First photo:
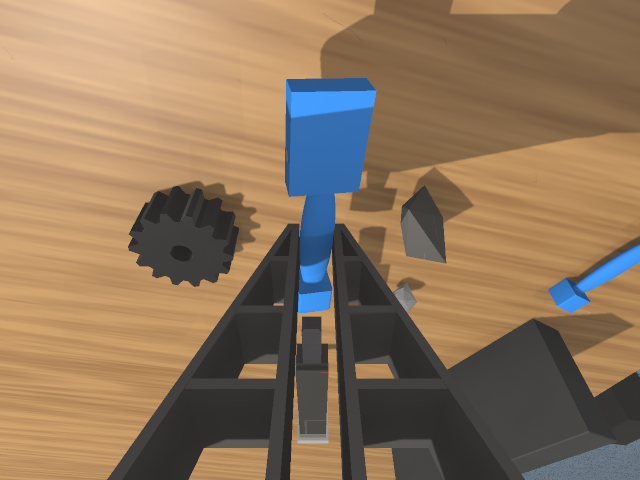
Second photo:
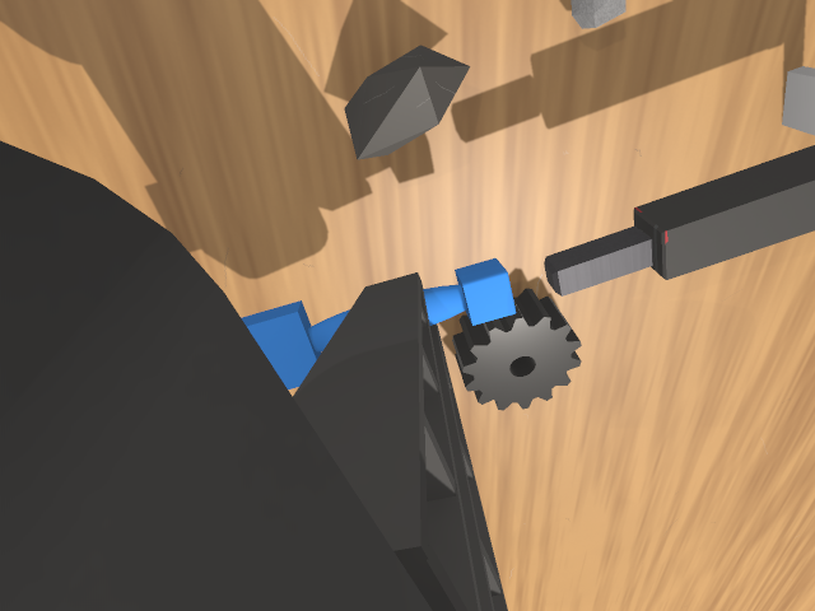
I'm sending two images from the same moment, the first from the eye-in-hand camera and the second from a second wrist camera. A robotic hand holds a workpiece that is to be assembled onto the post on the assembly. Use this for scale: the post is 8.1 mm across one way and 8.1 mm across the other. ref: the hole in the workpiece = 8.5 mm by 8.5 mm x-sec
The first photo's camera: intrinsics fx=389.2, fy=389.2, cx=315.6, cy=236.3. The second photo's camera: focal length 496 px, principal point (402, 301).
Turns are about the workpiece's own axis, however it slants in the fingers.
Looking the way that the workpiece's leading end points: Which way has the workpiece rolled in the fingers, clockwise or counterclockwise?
Counterclockwise
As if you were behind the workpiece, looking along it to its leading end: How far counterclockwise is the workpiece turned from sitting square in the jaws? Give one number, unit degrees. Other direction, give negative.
12
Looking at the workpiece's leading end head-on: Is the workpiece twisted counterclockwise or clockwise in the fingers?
Clockwise
